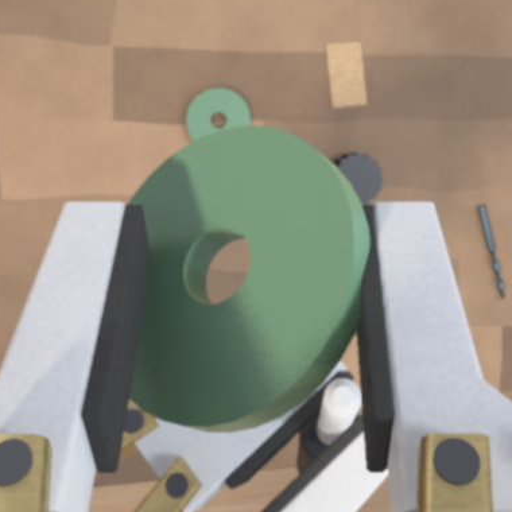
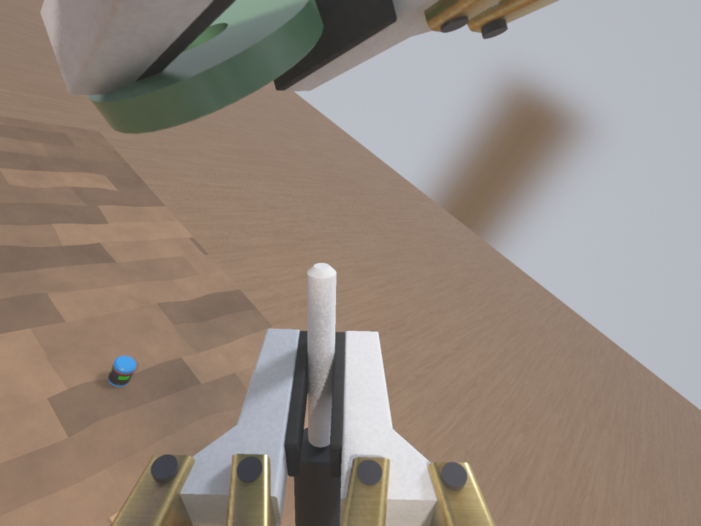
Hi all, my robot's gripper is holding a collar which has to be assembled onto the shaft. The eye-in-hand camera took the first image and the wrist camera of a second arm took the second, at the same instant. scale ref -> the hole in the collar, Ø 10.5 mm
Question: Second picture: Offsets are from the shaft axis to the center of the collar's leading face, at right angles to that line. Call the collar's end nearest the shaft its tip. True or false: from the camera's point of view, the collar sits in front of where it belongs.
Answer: True
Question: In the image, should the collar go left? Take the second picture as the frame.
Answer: No
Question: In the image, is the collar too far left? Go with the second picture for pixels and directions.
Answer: Yes
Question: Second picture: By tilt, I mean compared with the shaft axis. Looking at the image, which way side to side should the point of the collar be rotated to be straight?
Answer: Left
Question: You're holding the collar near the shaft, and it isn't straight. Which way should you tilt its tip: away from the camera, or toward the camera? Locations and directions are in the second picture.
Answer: toward
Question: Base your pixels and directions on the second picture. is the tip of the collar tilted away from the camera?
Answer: yes
